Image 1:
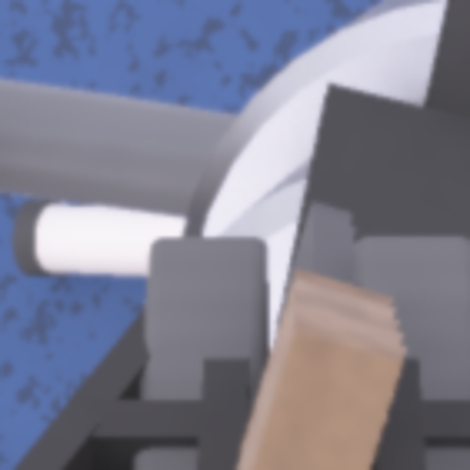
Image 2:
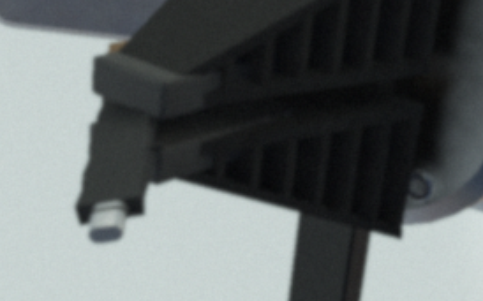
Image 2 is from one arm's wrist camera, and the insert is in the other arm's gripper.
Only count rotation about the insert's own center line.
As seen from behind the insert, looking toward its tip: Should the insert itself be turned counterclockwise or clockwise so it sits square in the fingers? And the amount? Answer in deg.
17 degrees counterclockwise
